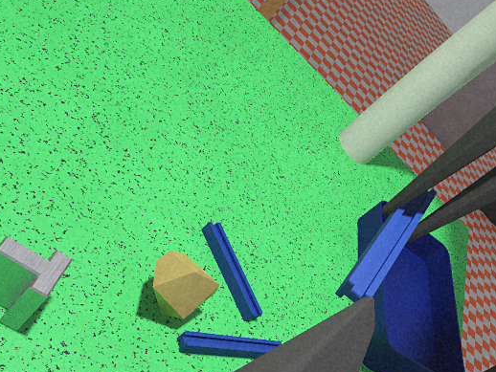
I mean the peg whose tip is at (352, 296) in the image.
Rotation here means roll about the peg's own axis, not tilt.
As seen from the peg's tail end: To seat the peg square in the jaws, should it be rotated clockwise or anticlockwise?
anticlockwise
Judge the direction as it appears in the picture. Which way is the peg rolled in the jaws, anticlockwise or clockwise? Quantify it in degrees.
17.4° anticlockwise
